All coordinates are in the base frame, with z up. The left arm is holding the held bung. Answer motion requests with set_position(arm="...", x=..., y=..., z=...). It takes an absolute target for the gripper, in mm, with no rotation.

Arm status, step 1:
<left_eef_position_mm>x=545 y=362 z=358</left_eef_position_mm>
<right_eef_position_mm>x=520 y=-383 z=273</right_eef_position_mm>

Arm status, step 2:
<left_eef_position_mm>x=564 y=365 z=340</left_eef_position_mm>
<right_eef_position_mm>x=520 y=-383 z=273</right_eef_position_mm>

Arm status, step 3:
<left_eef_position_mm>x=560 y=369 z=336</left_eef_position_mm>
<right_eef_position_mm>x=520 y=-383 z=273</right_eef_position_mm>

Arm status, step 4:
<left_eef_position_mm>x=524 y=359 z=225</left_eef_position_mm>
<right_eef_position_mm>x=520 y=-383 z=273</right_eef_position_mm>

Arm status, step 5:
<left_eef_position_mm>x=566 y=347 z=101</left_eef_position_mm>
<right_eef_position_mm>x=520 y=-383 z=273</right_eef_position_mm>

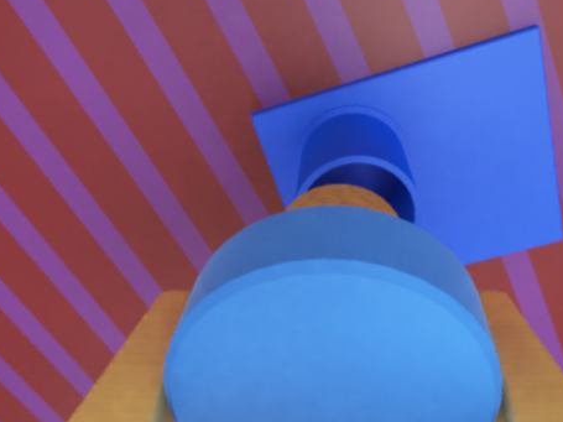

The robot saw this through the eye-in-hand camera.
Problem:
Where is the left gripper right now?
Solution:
x=566 y=347 z=101
